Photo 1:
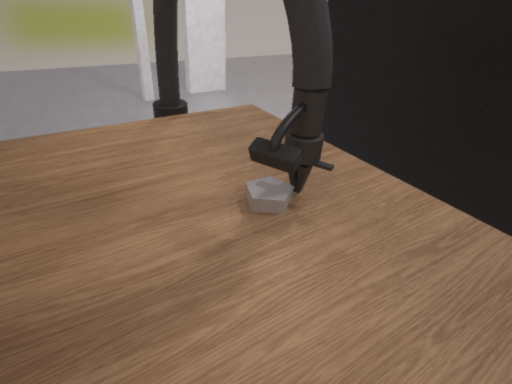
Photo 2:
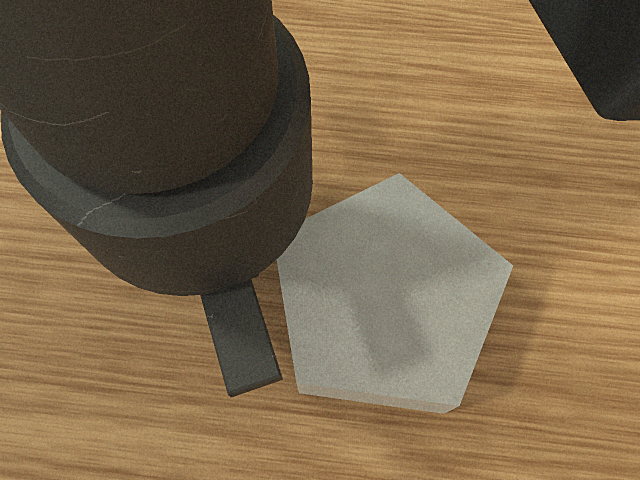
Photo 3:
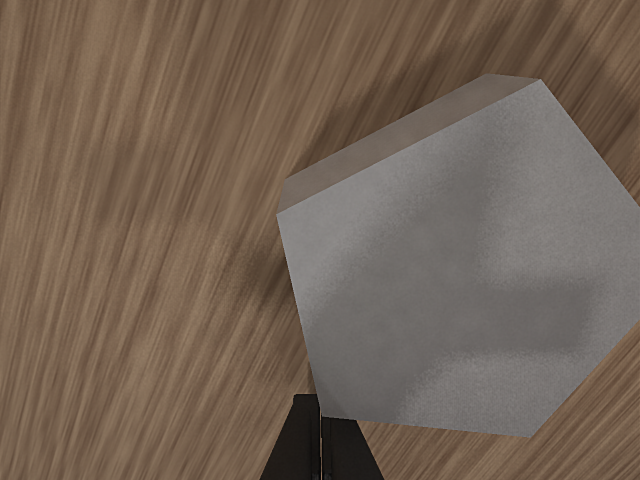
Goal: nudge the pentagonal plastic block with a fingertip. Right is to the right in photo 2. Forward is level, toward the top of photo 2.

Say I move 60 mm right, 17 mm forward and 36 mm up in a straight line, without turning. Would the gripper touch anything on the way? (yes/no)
yes
